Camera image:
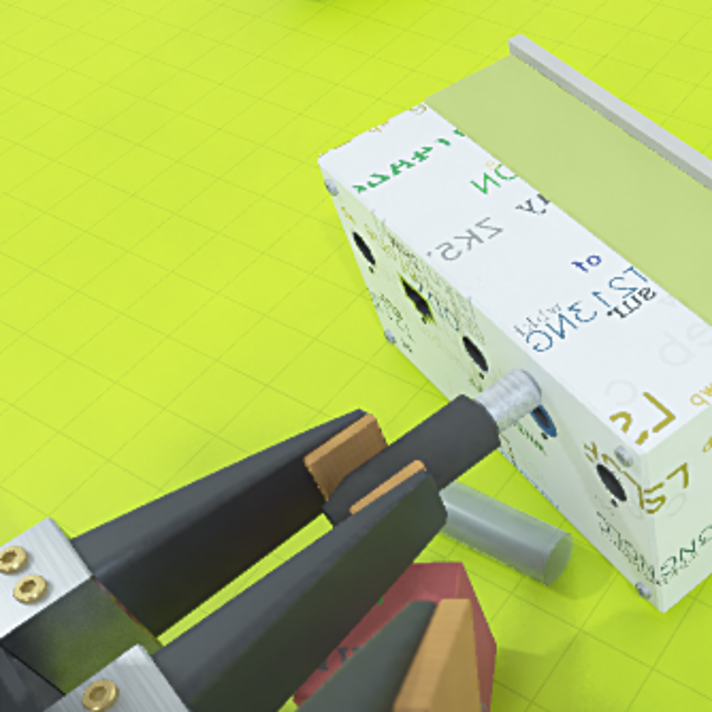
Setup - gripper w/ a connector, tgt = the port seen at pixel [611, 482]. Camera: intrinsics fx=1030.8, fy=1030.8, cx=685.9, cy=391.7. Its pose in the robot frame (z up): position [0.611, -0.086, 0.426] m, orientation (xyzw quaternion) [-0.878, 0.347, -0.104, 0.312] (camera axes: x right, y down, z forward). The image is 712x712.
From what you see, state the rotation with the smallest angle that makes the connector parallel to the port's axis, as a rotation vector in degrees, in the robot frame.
[0, 0, -2]
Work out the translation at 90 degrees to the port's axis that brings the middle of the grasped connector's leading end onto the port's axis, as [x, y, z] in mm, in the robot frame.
[0.0, -24.7, -11.9]
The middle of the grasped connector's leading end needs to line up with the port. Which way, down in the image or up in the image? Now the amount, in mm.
down, 27.2 mm
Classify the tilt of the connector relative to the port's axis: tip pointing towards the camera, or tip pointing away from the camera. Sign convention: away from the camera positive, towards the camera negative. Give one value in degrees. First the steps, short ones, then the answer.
If it were straight, the connector would be seen about 73° from end-on
It's seen about 72° from end-on
Its back end leans 73 - 72 = 1° towards the camera, so its tip points away from the camera
Answer: 1
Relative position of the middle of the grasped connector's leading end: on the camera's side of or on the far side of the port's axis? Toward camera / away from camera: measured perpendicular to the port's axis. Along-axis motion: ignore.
far side
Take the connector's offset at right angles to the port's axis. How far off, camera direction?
3.6 mm too far from the camera.
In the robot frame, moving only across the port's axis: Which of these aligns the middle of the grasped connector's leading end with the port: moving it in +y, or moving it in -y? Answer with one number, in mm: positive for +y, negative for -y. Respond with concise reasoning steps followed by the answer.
Move down in the image ≈ 27.2 mm, along [0.00, -0.84, -0.55]
Move away from the camera ≈ -3.6 mm, along [0.00, 0.55, -0.84]
y: 27.2 × -0.84 + -3.6 × 0.55 = -24.8 mm
Answer: -24.8
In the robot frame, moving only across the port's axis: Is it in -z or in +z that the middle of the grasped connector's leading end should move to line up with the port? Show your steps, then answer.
Move down in the image ≈ 27.2 mm, along [0.00, -0.84, -0.55]
Move away from the camera ≈ -3.6 mm, along [0.00, 0.55, -0.84]
z: 27.2 × -0.55 + -3.6 × -0.84 = -11.9 mm
Answer: -z
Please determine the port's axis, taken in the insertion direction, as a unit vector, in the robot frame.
[1.00, 0.00, 0.00]
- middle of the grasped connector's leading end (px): [531, 383]
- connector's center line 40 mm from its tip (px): [376, 496]
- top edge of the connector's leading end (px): [522, 370]
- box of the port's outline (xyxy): [596, 463, 626, 501]
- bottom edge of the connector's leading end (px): [541, 395]
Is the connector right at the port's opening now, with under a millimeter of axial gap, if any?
yes
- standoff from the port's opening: 0.3 mm
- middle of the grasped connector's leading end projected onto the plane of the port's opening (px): [532, 382]
